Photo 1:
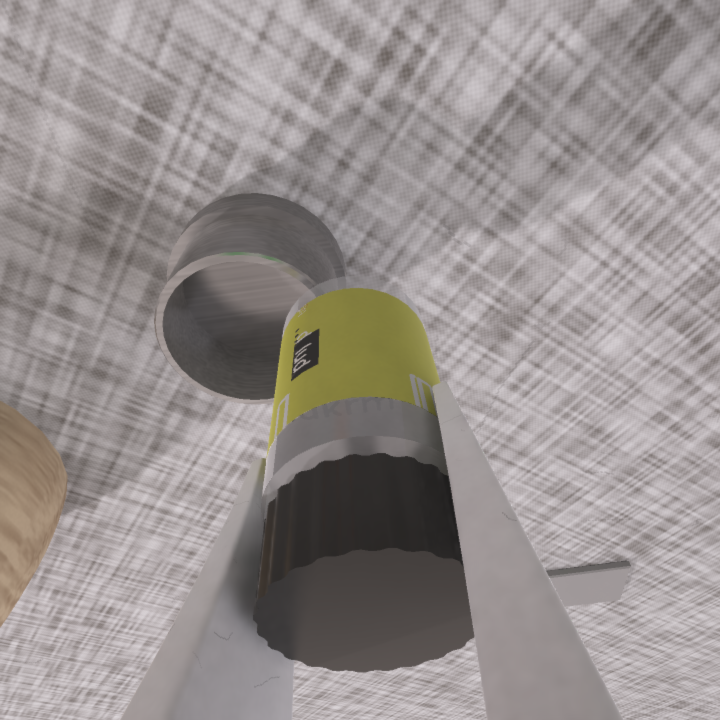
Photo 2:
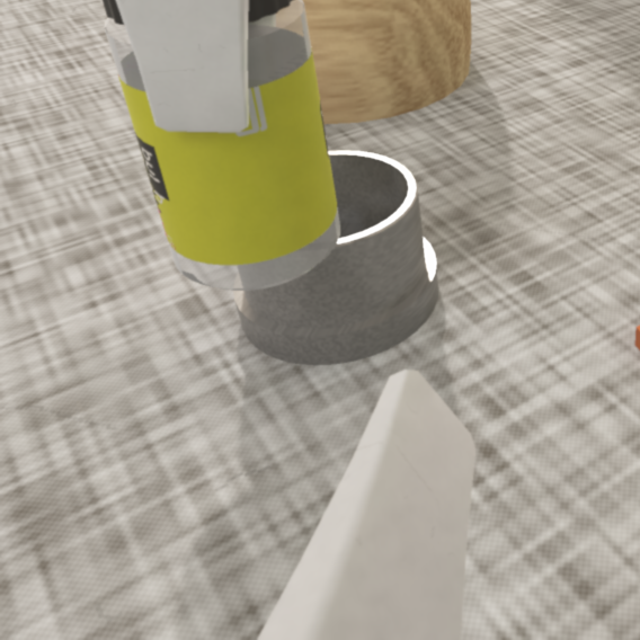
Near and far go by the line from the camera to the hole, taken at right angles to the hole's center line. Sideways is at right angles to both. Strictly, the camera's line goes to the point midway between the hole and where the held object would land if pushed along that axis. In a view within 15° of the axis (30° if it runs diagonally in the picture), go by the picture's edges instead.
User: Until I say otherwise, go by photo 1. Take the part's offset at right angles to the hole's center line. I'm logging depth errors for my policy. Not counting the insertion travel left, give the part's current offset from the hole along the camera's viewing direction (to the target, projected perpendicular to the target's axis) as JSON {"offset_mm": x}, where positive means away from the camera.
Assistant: {"offset_mm": -3.8}
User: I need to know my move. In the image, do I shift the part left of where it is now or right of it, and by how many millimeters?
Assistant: Left of it, 20.5 mm
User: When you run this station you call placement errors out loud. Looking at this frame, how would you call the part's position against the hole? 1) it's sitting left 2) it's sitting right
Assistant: 2
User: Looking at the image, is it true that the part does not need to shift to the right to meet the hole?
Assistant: Yes
